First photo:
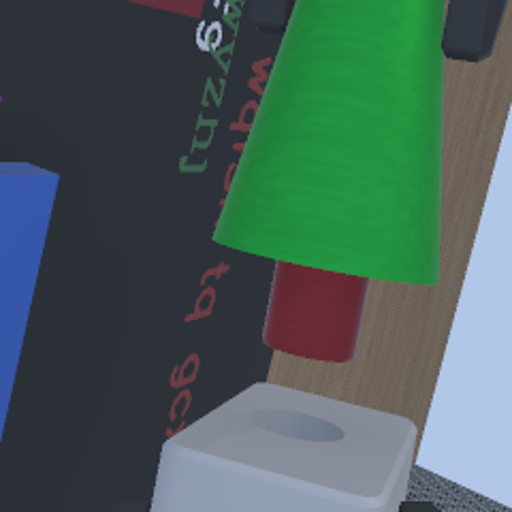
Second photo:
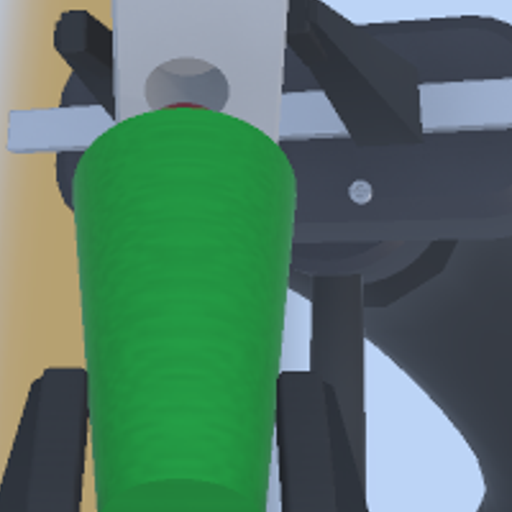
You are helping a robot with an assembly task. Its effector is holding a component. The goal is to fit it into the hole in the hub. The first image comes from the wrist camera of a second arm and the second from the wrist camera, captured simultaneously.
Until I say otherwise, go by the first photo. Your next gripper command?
It's lined up and straight, so slide it straight in.
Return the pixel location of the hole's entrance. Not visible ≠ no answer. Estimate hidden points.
(295, 424)
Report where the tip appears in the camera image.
(308, 349)
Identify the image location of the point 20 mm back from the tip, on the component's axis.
(335, 203)
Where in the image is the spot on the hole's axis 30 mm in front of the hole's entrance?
(336, 203)
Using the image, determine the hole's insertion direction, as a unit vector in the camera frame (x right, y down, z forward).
[-0.18, 0.98, -0.05]
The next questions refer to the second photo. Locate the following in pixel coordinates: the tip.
(184, 134)
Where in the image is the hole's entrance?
(186, 91)
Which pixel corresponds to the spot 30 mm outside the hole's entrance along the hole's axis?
(185, 237)
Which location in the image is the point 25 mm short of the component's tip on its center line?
(183, 266)
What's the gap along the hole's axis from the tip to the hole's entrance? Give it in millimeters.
10 mm
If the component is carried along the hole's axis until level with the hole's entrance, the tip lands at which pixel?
(185, 91)
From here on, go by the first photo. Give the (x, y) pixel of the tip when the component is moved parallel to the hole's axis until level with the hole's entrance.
(294, 423)
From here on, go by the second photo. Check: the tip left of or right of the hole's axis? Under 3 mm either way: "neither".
neither
